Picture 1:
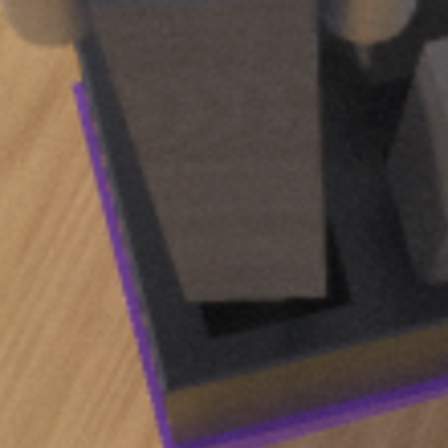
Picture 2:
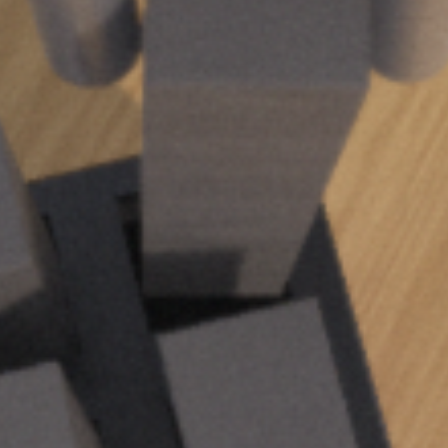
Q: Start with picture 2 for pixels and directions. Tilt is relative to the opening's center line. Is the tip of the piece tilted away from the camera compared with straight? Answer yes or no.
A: yes

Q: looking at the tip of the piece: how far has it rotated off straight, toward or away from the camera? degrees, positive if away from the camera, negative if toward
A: +4°

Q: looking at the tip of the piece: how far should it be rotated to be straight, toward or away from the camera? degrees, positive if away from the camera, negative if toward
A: -4°

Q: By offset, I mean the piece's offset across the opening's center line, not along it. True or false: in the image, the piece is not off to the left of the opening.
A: True

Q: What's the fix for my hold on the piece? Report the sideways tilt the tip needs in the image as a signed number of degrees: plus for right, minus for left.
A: 4°

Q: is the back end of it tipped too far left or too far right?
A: right

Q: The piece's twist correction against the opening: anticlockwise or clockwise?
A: The twist correction is anticlockwise.

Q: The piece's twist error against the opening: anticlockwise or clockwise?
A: The twist error is clockwise.
